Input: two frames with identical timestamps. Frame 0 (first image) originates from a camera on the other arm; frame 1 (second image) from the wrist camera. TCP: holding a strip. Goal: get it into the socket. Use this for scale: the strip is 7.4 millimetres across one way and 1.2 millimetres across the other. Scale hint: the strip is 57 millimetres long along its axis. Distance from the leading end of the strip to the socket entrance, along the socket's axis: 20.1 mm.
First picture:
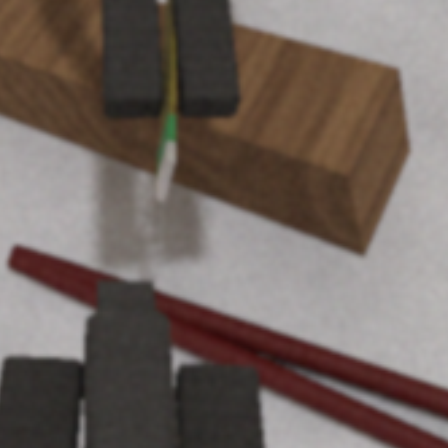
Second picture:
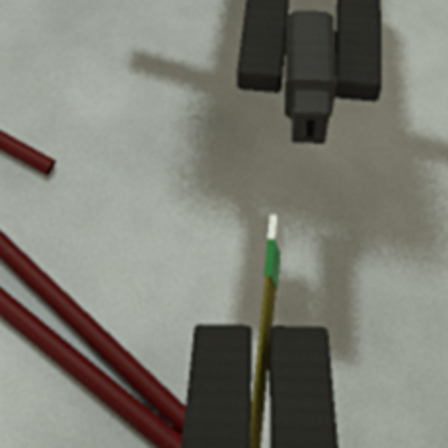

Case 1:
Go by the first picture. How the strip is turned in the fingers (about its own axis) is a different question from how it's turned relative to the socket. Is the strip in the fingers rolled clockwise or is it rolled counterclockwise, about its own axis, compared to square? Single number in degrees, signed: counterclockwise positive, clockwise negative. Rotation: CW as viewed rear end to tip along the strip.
10

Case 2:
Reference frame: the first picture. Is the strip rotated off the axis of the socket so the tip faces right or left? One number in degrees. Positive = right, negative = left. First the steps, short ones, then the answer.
Tip at (165, 180)
30 mm back along its center line: (169, 56)
If it were straight, that would be at (154, 56)
The difference has a component of 15.1 px right
At about 5.92 px/mm, that's 15.1 / 5.92 = 2.6 mm
Its rear end leans asin(2.6 / 30) = 5° that way, so its tip points left
Answer: -5

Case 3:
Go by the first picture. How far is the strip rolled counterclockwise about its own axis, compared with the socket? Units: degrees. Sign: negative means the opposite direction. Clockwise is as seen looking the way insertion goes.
10

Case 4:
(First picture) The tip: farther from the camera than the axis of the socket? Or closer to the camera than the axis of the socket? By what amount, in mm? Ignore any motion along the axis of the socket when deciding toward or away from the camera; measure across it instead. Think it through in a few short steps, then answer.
The first picture: tip at (165, 180), socket at (124, 316)
The second picture: tip at (276, 223), socket at (310, 129)
Let g be the gap along the axis, d the offset away from the first picture's camera, and s the offset to the right in the first picture
s ≈ 6.6 mm
In the first picture it looks 17.3 mm out along the axis: 0.74 g - 0.67 d + 0.02 s = 17.3
In the second picture it looks 16.1 mm out along the axis: 0.9 g + 0.44 d - 0.06 s = 16.1
Solving: g = 20.0 mm, d = -3.5 mm
Answer: 3.5 mm closer

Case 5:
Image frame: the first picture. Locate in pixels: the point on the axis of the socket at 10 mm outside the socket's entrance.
(122, 255)

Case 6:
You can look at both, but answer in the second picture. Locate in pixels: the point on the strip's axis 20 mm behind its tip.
(264, 348)

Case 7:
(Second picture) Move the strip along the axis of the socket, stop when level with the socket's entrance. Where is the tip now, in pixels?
(278, 119)

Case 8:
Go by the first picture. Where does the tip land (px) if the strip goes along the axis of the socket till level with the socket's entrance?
(176, 293)
